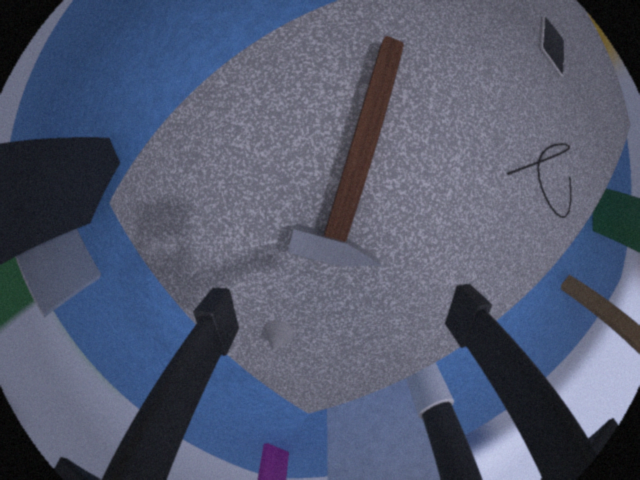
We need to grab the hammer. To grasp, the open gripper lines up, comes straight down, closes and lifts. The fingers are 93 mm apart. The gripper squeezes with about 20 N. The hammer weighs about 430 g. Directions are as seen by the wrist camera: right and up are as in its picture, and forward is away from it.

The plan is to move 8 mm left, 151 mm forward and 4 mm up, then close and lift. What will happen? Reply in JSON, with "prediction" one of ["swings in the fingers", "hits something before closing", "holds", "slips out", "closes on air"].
{"prediction": "hits something before closing"}

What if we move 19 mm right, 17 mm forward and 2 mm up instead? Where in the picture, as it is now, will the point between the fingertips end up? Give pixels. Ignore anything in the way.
(382, 296)

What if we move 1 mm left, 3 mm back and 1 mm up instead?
(345, 313)

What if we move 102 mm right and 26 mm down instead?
(513, 334)

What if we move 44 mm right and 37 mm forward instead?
(411, 288)
